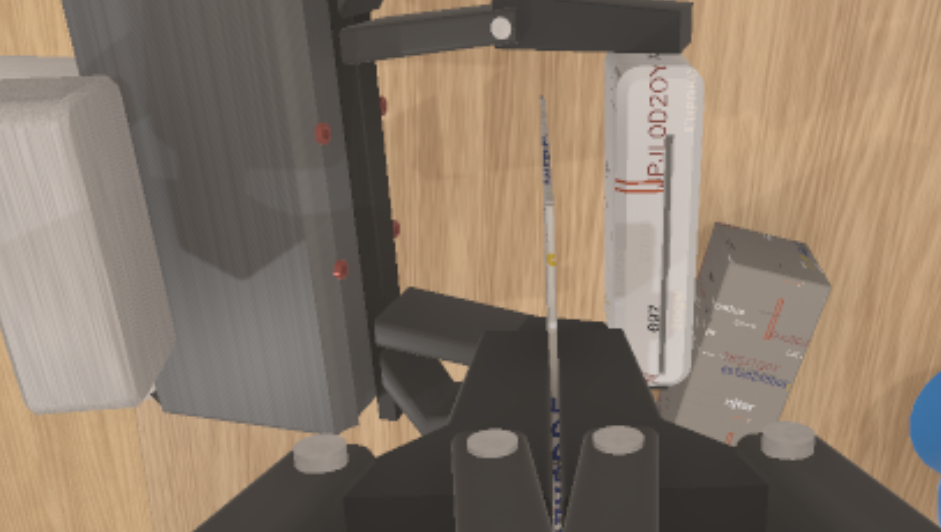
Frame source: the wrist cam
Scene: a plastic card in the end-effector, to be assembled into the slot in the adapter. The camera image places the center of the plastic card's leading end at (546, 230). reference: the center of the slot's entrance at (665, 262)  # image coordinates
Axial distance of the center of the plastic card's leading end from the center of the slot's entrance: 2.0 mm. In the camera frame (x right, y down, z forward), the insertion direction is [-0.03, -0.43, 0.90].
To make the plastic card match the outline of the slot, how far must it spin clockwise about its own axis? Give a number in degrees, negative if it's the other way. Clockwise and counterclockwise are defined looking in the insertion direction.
0
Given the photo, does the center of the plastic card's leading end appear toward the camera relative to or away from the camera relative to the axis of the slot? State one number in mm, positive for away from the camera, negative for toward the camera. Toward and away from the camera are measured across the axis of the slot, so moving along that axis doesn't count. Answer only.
-13.1
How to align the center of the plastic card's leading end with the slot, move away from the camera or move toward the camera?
away
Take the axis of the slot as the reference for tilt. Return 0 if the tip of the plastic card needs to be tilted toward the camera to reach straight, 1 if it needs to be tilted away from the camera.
0
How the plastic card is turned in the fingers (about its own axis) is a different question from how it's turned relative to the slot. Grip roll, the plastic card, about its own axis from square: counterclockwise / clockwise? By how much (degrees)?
0 deg
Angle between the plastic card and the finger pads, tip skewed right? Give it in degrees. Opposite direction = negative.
-1
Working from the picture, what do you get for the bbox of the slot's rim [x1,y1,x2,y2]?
[659, 141, 672, 370]
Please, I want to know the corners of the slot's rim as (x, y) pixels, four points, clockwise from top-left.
(666, 141), (672, 141), (664, 370), (659, 370)
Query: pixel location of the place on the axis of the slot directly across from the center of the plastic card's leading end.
(666, 266)
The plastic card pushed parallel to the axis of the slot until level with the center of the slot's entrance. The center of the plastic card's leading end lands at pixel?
(546, 227)
